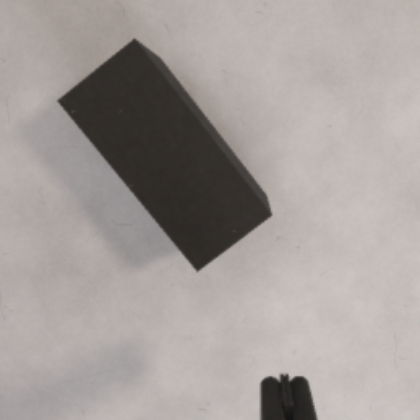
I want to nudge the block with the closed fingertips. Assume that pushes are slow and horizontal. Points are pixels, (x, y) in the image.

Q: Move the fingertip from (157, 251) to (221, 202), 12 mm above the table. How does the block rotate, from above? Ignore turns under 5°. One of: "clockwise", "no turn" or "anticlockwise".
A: anticlockwise
